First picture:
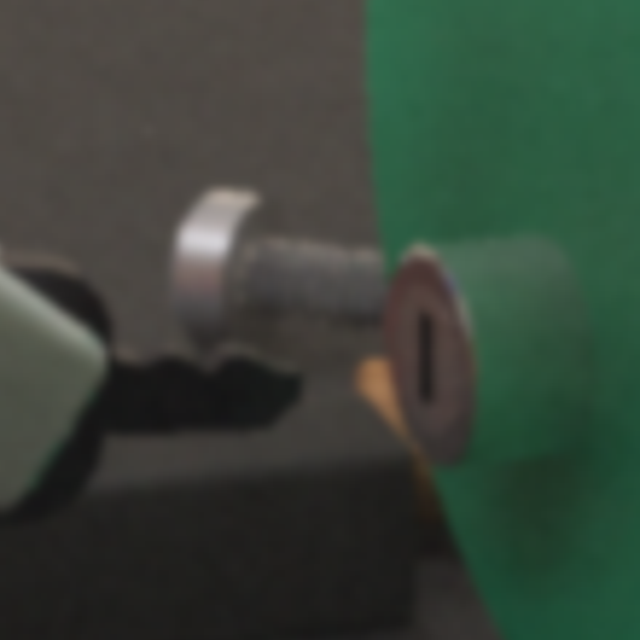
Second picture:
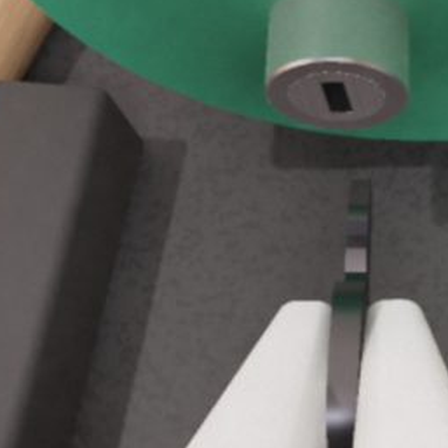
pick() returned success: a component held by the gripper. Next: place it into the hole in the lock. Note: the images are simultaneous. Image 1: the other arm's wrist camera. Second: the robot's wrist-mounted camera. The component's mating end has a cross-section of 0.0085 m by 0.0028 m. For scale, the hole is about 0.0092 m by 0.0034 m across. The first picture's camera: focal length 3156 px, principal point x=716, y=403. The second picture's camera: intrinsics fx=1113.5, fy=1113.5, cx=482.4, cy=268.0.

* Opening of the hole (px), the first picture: x=427, y=359
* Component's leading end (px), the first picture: x=297, y=381
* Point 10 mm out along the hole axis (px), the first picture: x=329, y=372
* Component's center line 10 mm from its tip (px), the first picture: x=194, y=385
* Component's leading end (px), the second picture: x=361, y=183
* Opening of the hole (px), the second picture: x=337, y=97
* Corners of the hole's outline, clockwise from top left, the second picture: x=319, y=82, x=343, y=81, x=353, y=111, x=331, y=112
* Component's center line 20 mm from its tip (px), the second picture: x=355, y=310
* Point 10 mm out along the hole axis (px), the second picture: x=334, y=157
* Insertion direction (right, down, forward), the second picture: [-0.01, -0.94, 0.35]
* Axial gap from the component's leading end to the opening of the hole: 15 mm
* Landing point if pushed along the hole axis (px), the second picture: x=364, y=92
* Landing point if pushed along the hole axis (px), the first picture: x=445, y=362
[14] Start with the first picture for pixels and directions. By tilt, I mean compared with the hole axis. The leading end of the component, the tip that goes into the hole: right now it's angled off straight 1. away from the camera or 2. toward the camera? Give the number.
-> 1
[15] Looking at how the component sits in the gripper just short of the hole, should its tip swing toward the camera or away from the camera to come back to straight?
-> Its tip should swing 2° toward the camera.
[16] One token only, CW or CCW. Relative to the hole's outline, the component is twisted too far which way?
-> CW
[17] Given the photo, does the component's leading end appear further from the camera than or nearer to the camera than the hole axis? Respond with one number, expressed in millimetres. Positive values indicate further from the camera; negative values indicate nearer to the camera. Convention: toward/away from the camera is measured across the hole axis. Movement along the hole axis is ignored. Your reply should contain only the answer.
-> -4
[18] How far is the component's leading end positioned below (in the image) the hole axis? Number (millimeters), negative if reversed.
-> 1
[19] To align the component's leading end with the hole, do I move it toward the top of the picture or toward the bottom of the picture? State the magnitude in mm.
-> Up, 1 mm
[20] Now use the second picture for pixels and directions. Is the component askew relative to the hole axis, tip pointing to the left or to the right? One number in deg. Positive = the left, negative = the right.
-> -1
